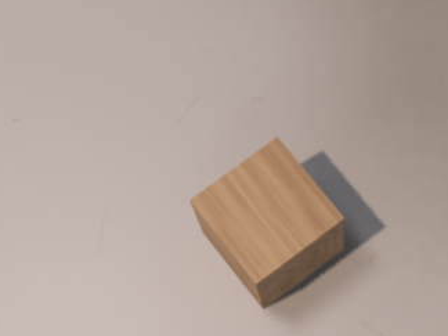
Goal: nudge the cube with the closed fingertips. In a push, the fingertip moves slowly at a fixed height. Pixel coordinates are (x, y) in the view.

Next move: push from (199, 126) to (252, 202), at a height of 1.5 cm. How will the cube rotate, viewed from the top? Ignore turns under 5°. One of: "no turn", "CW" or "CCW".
no turn
